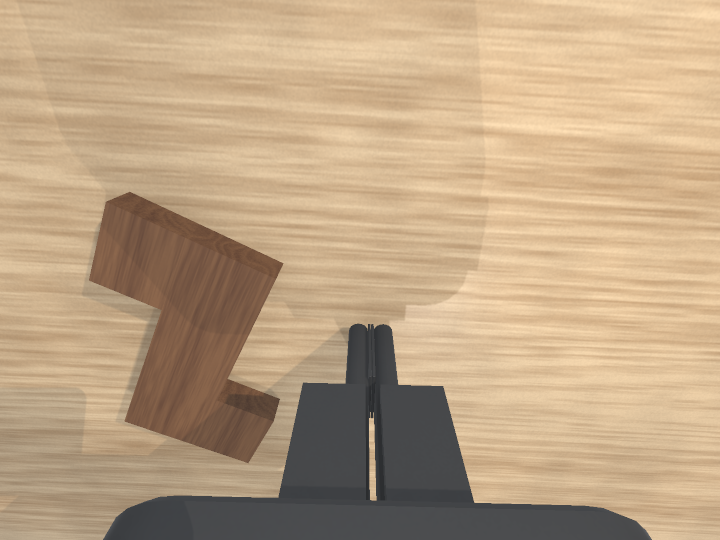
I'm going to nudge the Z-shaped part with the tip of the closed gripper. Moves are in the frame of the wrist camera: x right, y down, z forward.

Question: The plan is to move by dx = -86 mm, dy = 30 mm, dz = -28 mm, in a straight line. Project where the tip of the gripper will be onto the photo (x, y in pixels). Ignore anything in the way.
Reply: (64, 471)

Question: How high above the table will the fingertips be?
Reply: 44 mm

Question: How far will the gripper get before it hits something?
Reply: All the way
